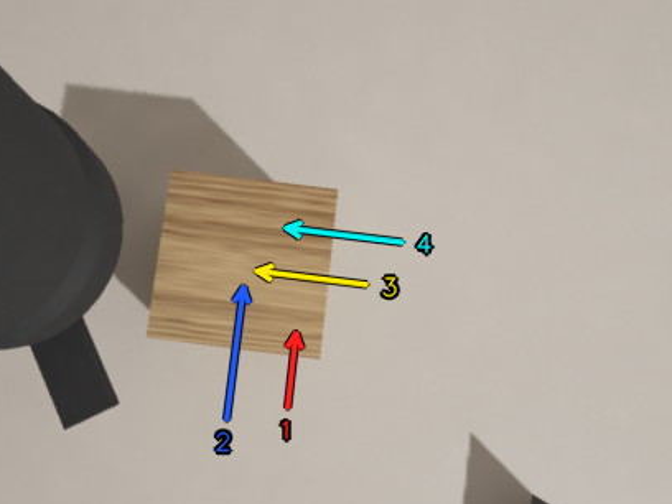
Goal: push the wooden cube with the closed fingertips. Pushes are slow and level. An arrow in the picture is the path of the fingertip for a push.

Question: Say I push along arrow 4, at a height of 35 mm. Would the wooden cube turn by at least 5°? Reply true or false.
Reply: true
